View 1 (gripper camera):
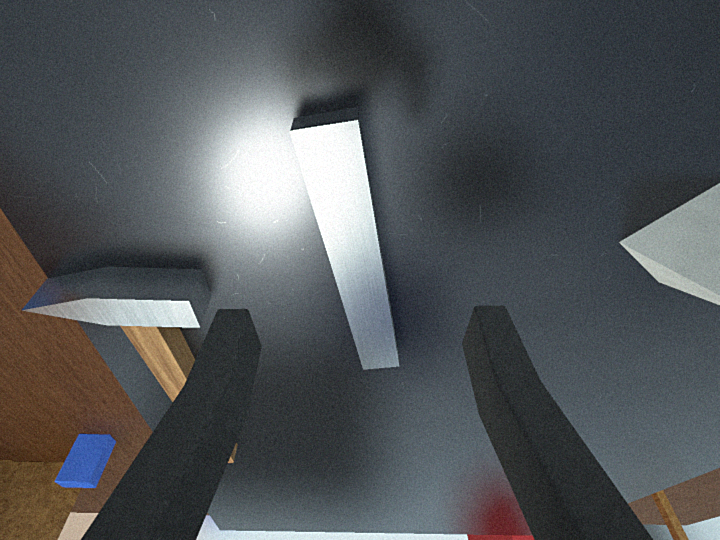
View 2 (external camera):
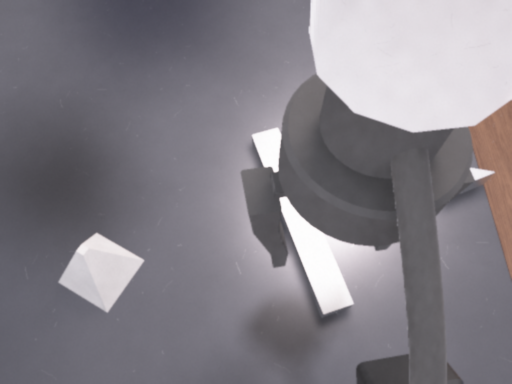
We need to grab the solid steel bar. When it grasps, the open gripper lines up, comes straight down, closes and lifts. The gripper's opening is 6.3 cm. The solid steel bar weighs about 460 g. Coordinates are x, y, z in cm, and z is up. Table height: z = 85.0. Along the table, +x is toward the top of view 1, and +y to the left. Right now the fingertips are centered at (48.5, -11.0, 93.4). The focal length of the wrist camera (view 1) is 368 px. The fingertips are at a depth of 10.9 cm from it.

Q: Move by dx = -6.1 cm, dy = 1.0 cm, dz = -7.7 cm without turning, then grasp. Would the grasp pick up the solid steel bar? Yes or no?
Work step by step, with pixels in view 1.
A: Open fingertips: (286, 280) and (398, 279)
Their height above the table: 0.8 cm
Way in: clear.
The fingers overlap it by 0.5 cm from their tips.
Width at the pads: 2.7 cm
Once gripped, the pads press on it head-on.
Weight: about 460 g
Center of mass: (361, 276), 0.1 cm horizontally from the middle of where it's gripped
The pads can hold that.
Answer: Yes

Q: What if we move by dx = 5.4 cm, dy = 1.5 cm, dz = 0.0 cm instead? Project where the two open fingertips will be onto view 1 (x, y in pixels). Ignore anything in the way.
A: (120, 165) and (447, 161)

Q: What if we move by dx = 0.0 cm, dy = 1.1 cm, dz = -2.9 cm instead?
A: (240, 262) and (419, 260)

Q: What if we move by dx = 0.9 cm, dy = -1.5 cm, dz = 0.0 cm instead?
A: (303, 309) and (529, 306)
